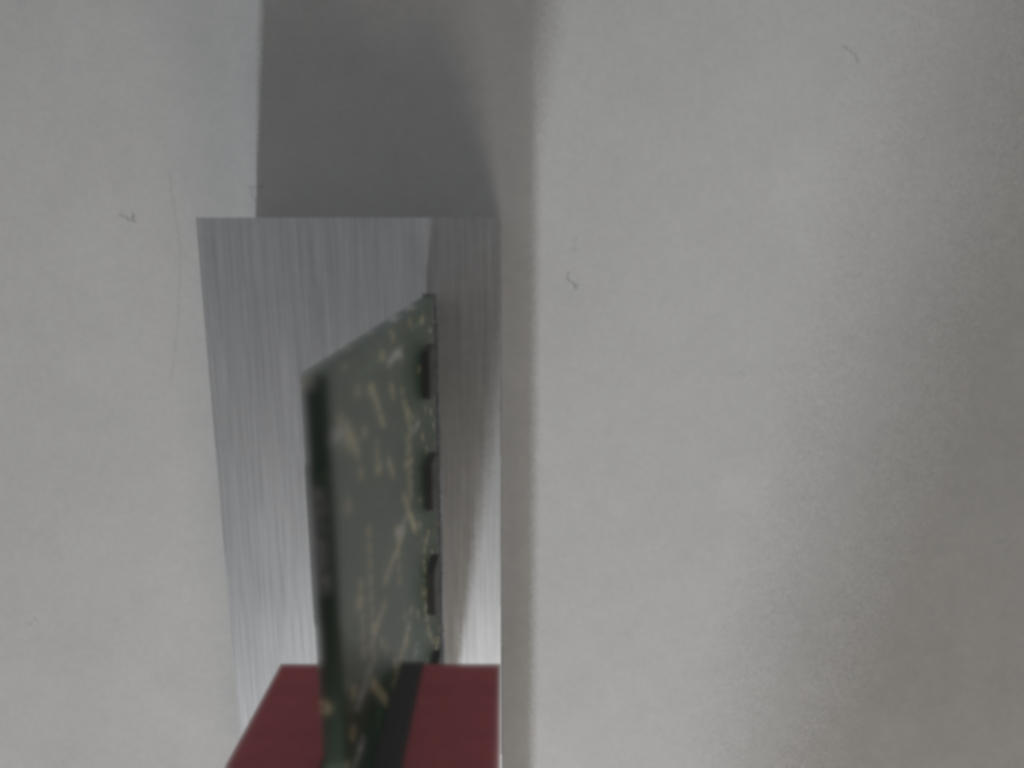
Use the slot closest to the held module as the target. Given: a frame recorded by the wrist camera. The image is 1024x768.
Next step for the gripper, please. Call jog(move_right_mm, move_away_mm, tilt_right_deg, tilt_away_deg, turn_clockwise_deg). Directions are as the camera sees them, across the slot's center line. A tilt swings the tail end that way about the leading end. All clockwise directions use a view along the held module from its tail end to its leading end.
jog(0.1, -0.1, 0, 0, 0)
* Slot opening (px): (435, 546)
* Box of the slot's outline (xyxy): [422, 301, 447, 760]
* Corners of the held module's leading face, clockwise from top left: (422, 308), (434, 308), (443, 765), (433, 765)
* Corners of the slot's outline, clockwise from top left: (422, 301), (437, 301), (447, 760), (434, 760)
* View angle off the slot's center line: 25°
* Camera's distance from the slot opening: 11.1 cm
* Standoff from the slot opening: 2 mm
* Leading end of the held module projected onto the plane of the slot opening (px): (435, 546)
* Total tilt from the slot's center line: 0°
